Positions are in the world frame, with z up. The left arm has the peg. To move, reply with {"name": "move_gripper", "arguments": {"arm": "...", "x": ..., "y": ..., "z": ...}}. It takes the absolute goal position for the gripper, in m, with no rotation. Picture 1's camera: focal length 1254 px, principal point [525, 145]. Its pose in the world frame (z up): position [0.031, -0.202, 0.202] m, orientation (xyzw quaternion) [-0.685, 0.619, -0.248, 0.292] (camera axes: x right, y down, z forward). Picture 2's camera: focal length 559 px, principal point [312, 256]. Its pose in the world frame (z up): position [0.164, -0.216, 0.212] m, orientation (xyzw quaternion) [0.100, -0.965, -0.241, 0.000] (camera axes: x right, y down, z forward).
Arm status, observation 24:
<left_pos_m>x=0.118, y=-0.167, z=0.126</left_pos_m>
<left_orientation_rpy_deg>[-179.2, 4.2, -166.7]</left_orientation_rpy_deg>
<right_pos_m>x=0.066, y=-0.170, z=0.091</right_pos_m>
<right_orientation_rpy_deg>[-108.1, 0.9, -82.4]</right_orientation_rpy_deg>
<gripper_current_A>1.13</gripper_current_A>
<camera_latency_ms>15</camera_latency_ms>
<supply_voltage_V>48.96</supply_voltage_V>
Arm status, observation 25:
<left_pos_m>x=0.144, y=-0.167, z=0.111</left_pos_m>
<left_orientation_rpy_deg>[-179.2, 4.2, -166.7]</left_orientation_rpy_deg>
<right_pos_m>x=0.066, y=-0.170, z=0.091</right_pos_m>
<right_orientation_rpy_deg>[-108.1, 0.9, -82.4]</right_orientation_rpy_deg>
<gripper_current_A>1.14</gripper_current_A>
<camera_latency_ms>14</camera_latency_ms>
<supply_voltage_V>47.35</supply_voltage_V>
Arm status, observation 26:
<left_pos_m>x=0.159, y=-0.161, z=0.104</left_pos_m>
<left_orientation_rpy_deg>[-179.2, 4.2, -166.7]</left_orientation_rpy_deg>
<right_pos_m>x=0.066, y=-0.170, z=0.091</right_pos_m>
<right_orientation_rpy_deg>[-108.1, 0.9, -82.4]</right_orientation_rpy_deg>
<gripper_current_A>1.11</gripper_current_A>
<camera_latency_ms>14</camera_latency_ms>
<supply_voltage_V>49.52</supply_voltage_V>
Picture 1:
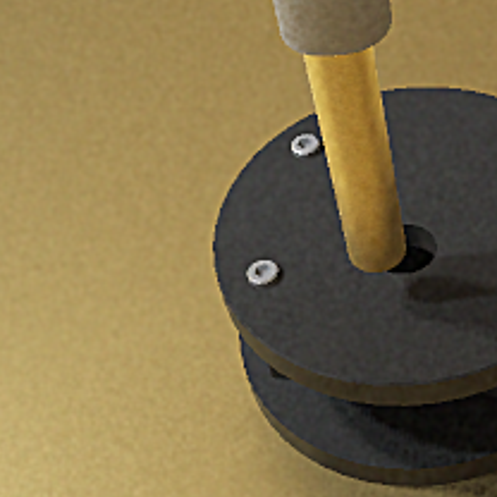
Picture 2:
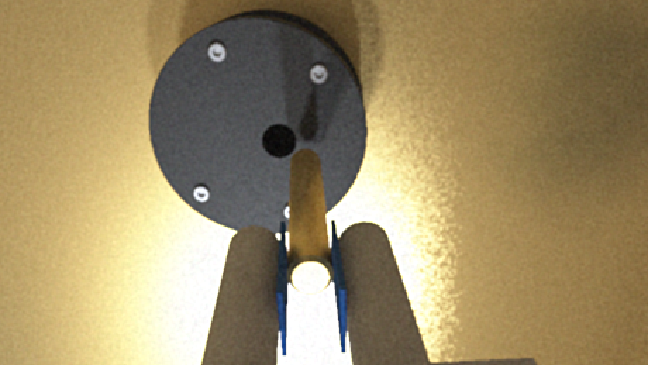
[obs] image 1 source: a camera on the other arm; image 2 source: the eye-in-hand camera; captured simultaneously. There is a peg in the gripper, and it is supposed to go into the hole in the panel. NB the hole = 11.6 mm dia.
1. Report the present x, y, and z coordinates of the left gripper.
x=0.159, y=-0.161, z=0.104
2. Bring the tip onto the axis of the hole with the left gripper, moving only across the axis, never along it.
{"name": "move_gripper", "arguments": {"arm": "left", "x": 0.169, "y": -0.163, "z": 0.104}}
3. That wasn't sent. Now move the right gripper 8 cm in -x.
{"name": "move_gripper", "arguments": {"arm": "right", "x": -0.014, "y": -0.170, "z": 0.091}}
